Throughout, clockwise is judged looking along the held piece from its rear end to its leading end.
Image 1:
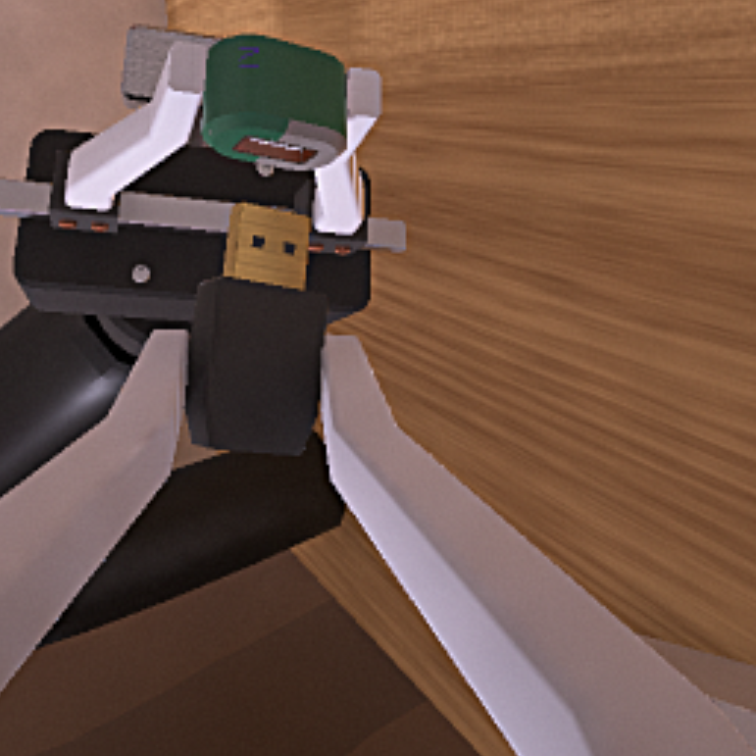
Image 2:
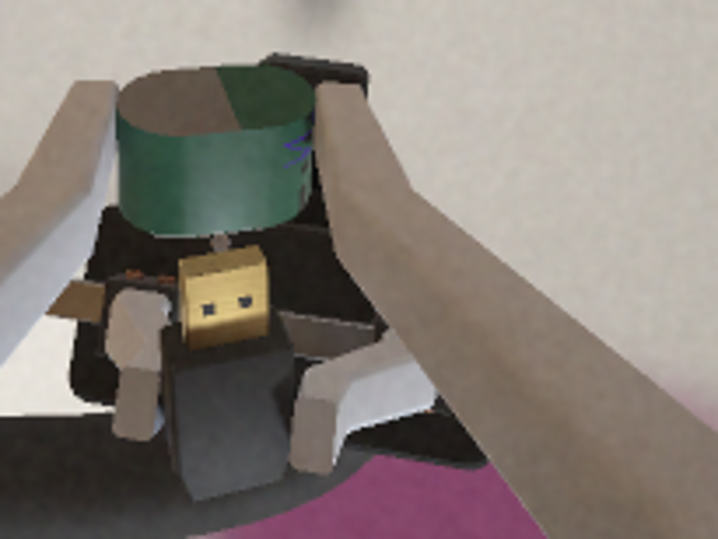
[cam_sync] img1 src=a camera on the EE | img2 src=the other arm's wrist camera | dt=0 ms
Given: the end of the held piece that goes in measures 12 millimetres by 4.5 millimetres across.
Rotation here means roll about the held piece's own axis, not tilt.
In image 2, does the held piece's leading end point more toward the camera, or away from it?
Toward

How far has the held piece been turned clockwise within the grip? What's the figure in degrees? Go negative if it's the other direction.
25
